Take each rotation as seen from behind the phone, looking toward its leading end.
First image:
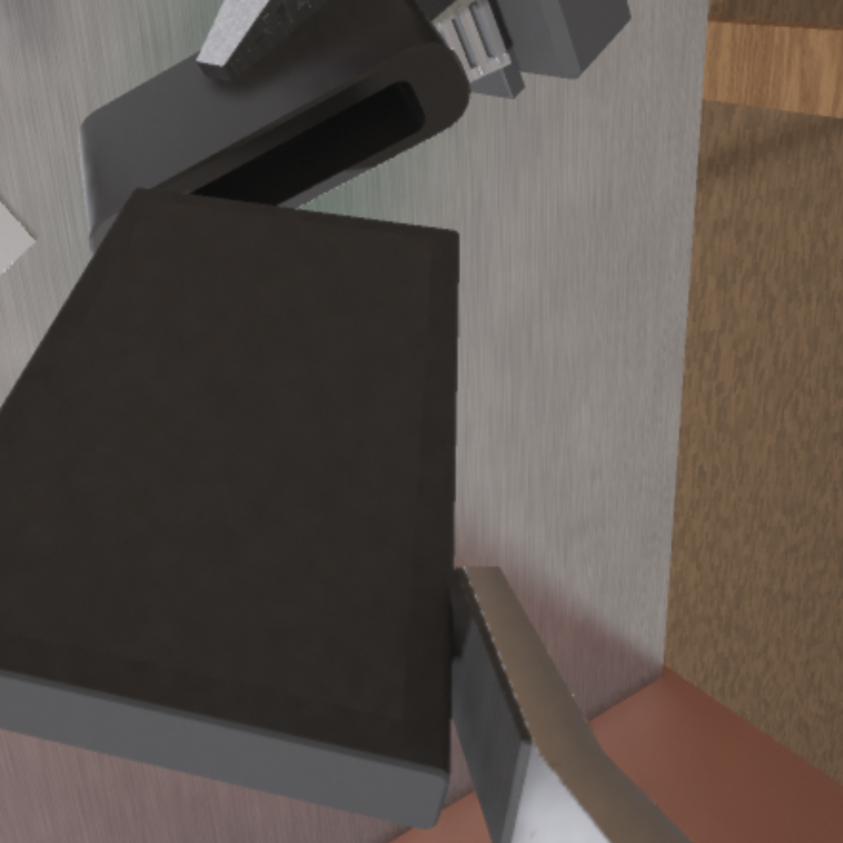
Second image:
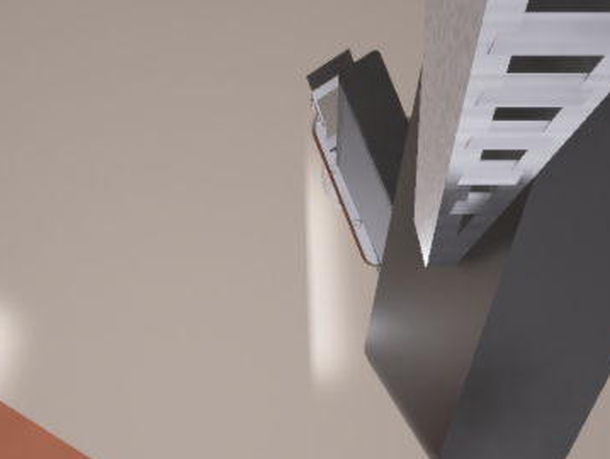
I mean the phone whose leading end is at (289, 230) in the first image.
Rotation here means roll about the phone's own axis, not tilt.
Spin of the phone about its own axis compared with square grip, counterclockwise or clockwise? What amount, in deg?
1.1 deg clockwise
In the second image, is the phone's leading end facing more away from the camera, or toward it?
Toward
